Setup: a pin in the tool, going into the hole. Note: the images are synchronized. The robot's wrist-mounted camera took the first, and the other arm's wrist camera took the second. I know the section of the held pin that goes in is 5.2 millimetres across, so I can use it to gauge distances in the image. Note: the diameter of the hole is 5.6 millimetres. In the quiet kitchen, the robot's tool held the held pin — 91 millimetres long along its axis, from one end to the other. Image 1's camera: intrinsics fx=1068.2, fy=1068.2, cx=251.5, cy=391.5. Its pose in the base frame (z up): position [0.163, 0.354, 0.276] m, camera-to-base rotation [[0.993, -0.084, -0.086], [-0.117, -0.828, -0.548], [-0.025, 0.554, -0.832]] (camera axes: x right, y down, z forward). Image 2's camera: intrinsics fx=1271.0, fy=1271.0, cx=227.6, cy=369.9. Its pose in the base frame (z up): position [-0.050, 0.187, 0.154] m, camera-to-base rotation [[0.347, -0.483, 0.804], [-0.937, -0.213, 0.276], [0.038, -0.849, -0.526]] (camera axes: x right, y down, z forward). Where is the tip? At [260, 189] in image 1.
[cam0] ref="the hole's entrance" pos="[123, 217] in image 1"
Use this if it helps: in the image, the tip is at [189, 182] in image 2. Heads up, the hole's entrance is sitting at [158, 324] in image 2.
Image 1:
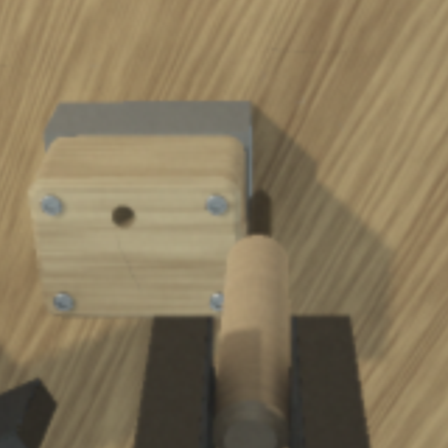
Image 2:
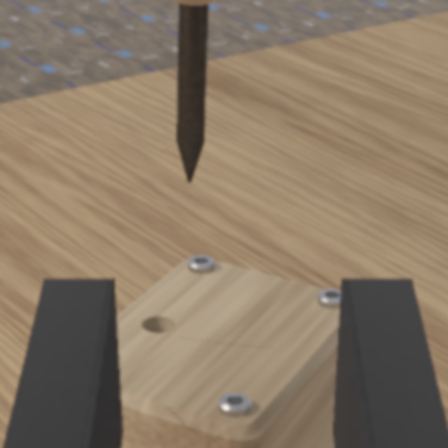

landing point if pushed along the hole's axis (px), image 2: [188, 235]
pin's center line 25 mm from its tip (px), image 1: [258, 240]
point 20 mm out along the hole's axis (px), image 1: [111, 256]
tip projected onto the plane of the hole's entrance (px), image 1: [261, 170]
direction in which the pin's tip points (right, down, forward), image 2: [-0.04, 0.85, 0.52]
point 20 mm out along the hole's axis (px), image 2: [159, 212]
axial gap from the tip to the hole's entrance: 10.8 mm

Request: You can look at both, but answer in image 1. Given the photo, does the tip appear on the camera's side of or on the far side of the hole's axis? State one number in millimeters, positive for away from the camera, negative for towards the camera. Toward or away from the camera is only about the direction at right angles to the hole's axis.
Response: -17.6

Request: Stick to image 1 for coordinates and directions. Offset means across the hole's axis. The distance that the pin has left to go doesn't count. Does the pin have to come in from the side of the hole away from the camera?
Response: No
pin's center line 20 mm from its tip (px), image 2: [192, 74]
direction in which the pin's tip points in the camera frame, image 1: [0.02, -0.55, 0.83]

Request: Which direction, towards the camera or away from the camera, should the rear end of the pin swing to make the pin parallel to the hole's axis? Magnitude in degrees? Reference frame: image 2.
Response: 0.1° towards
